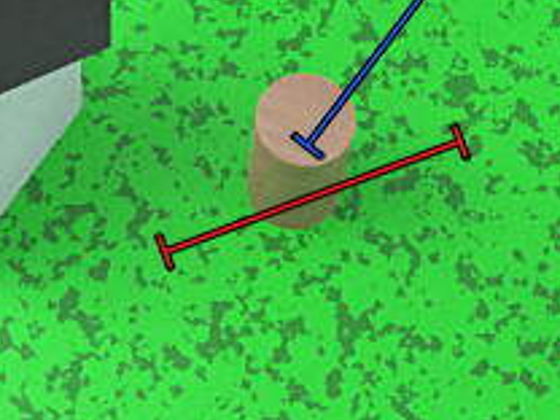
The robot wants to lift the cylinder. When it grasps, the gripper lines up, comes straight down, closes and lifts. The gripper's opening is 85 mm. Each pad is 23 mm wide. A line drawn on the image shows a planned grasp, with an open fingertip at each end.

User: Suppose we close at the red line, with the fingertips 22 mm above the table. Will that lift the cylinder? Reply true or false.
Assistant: true
